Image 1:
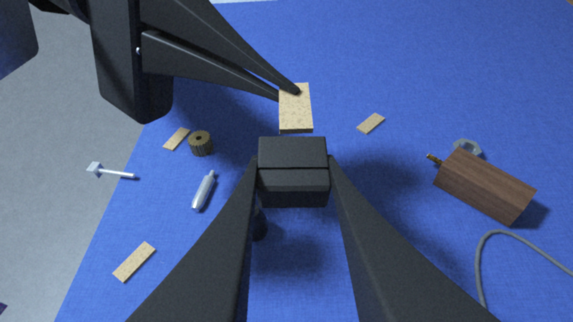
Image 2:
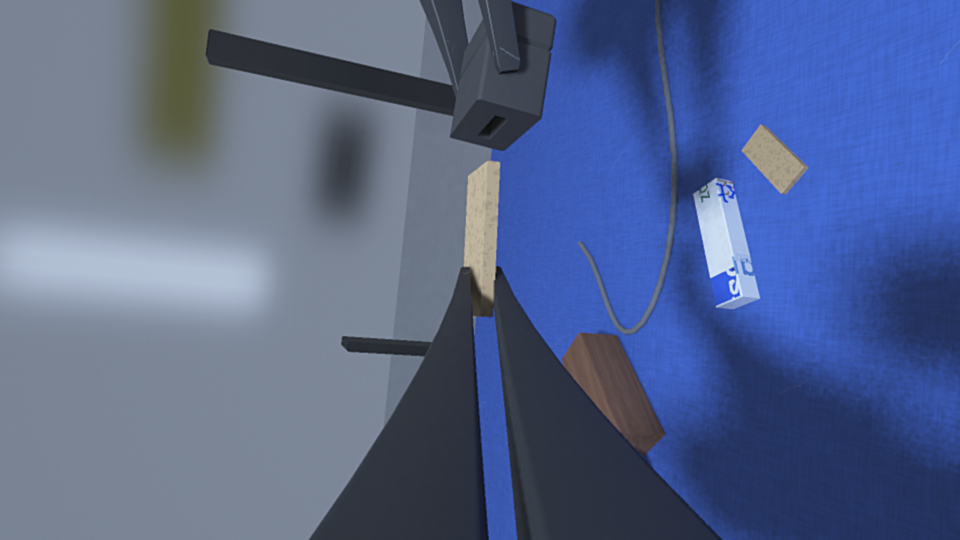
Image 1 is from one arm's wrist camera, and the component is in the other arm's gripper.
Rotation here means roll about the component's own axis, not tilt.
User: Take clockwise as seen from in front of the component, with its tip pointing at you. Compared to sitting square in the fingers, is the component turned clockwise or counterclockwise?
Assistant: Counterclockwise

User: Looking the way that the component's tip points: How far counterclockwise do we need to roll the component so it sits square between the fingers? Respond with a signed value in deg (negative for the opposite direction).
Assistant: +16
